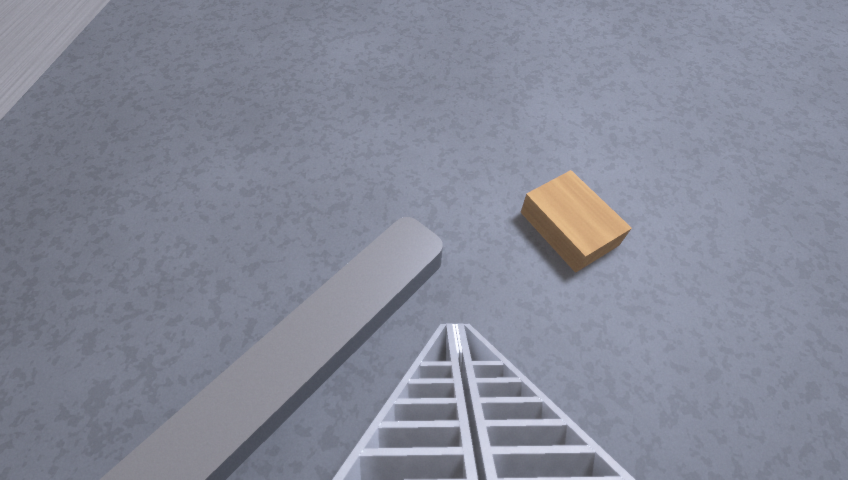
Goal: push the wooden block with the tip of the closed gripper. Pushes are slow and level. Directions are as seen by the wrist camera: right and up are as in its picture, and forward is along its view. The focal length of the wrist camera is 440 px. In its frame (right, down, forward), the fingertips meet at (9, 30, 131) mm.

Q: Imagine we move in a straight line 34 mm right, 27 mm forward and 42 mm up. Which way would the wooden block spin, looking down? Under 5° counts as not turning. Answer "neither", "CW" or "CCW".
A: CW
